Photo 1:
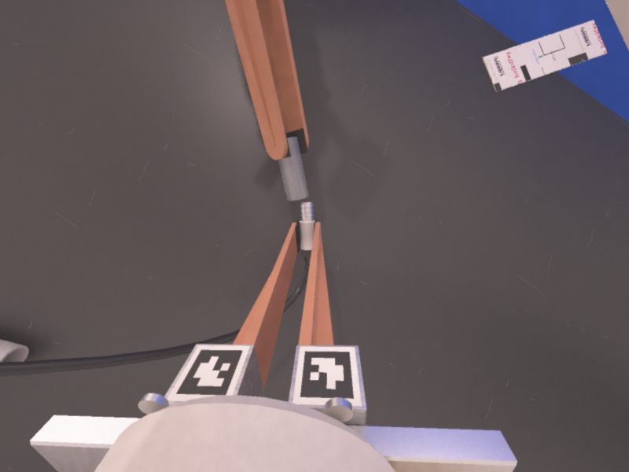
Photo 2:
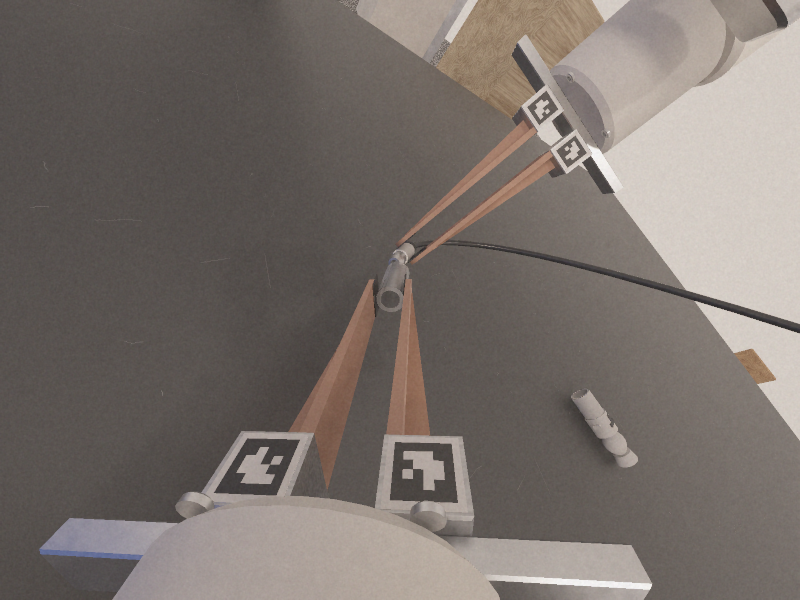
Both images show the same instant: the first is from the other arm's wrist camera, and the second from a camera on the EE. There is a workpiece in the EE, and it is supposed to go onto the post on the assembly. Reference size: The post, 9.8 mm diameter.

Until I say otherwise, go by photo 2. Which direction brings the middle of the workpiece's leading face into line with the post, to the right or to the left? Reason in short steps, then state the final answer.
Leading end at [397, 272], post at [394, 263]
Gap along the axis ≈ 2.6 mm
Pushed straight on, it lands at [398, 271]
Its miss has a component of 4.9 px to the right
Scale that way ≈ 1.49 px/mm
Offset = 4.9 / 1.49 = 3.3 mm
=> left
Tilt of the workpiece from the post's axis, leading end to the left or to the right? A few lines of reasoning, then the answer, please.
Leading end at [397, 272]
30 mm back along its center line: [392, 292]
If it were straight, that would be at [382, 289]
The difference has a component of 9.4 px to the right
At about 1.73 px/mm, that's 9.4 / 1.73 = 5.4 mm
Its tail end leans asin(5.4 / 30) = 10° that way, so its leading end points to the left
=> left
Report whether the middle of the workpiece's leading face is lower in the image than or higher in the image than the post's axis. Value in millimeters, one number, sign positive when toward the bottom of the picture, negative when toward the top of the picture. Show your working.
Leading end at [397, 272], post at [394, 263]
Gap along the axis ≈ 2.6 mm
Pushed straight on, it lands at [398, 271]
Its miss has a component of 7.4 px toward the bottom of the picture
Scale that way ≈ 1.48 px/mm
Offset = 7.4 / 1.48 = 5.0 mm
=> 5.0
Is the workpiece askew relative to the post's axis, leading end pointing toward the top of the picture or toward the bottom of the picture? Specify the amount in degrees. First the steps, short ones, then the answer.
Leading end at [397, 272]
30 mm back along its center line: [392, 292]
If it were straight, that would be at [382, 289]
The difference has a component of 1.8 px toward the bottom of the picture
At about 1.67 px/mm, that's 1.8 / 1.67 = 1.1 mm
Its tail end leans asin(1.1 / 30) = 2° that way, so its leading end points toward the top of the picture
=> up, 2 degrees
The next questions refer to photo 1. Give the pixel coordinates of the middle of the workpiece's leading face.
[298, 198]
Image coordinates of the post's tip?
[306, 202]
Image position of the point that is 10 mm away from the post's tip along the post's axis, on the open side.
[306, 187]
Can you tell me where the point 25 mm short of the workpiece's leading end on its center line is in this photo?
[290, 161]
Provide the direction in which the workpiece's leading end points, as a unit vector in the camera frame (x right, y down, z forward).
[0.19, 0.93, 0.31]
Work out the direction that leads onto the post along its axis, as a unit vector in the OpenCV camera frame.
[0.04, 0.98, 0.21]
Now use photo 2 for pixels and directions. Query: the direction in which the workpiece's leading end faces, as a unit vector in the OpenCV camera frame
[0.10, -0.44, 0.89]
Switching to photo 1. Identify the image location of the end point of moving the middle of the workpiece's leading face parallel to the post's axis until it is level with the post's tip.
[298, 202]
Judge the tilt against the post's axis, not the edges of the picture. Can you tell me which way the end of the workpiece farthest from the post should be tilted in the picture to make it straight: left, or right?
Right
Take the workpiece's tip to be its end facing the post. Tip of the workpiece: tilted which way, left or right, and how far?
9° to the right
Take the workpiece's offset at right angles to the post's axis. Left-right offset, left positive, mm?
5.8 mm
